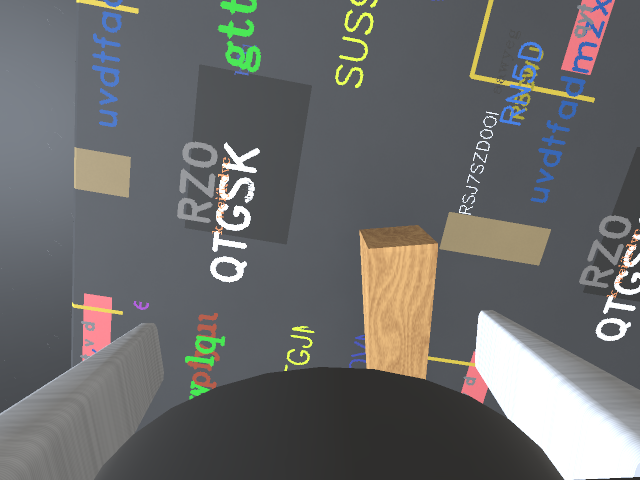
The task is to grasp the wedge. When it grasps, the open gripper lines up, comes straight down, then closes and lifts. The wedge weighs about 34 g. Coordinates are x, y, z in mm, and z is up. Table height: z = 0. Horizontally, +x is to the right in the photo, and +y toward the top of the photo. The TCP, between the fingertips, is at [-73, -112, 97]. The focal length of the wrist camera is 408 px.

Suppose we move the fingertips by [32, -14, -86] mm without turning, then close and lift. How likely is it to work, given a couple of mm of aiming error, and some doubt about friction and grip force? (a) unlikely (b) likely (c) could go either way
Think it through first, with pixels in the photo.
Open fingertips: [297, 279] and [469, 273]
Their height above the table: 11 mm
Way in: clear.
The fingers overlap it by 18 mm from their tips.
Width at the pads: 29 mm
Once gripped, the pads press on it head-on.
Weight: about 34 g
Center of mass: [395, 313], 20 mm horizontally from the middle of where it's gripped
The pads can hold that.
Answer: b
